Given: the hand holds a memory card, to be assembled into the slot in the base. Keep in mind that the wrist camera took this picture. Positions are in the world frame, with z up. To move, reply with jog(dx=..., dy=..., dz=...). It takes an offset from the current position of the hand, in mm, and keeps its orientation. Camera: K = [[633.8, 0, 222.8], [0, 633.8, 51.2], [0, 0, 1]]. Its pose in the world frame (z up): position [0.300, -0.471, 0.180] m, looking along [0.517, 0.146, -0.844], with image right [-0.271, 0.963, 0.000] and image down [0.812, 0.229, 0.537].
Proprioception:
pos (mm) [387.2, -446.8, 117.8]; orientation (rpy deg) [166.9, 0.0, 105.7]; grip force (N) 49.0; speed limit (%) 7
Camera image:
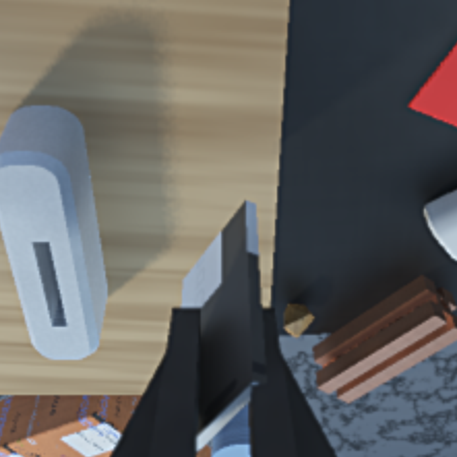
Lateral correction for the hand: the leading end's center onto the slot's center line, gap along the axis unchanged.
jog(dx=20.7, dy=-27.4, dz=0.0)
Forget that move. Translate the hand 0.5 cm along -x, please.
jog(dx=-5.0, dy=0.0, dz=0.0)
